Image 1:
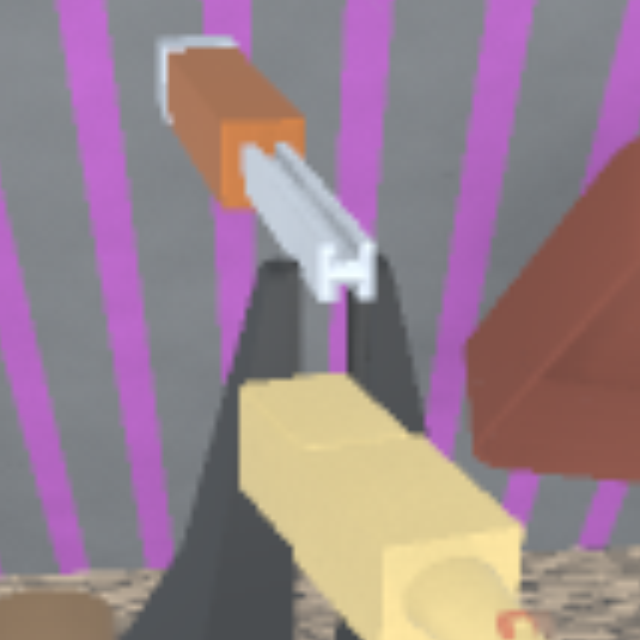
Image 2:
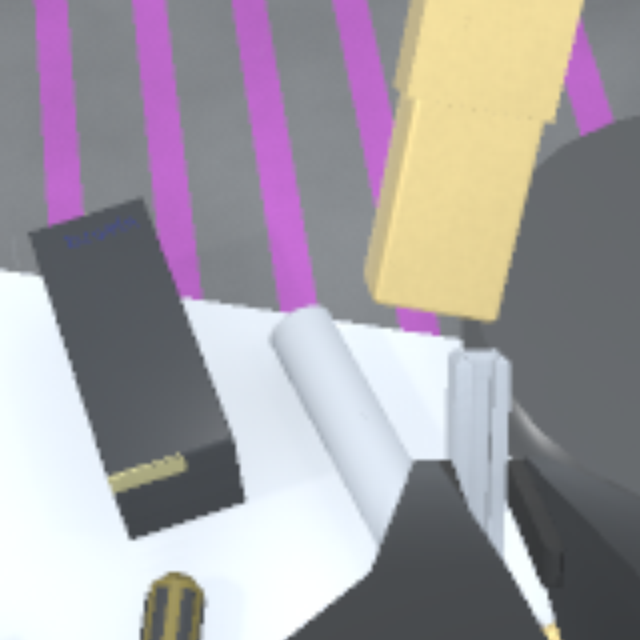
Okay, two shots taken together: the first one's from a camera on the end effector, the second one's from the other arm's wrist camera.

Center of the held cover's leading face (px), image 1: (291, 430)
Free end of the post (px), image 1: (349, 275)
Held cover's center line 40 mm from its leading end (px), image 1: (462, 606)
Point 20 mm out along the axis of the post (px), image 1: (391, 330)
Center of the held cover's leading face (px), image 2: (427, 299)
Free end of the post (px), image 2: (479, 351)
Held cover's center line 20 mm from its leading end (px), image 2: (478, 65)
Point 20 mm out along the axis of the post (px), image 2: (485, 142)
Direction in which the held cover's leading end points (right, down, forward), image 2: [-0.17, 0.91, 0.37]
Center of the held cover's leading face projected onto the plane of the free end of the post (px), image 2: (425, 381)
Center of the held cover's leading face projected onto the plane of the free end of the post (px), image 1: (279, 407)

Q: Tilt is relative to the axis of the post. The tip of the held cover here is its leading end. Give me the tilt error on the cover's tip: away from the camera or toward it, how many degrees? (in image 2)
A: Away from the camera, 2°

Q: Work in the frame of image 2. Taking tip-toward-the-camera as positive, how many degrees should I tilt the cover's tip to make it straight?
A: 2 degrees

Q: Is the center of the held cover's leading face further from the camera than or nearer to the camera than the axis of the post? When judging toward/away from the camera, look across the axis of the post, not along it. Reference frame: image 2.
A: Nearer

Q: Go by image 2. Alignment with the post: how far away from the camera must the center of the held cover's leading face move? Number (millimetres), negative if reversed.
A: 13.6

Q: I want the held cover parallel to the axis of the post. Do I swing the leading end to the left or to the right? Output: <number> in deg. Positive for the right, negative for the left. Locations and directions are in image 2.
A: 11

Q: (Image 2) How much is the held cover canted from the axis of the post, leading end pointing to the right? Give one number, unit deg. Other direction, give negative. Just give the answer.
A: -11

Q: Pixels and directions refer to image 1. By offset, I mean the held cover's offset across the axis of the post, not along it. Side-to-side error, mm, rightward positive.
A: -6.8 mm

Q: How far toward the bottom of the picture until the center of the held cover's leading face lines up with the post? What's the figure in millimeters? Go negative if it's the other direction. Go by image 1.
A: -12.8
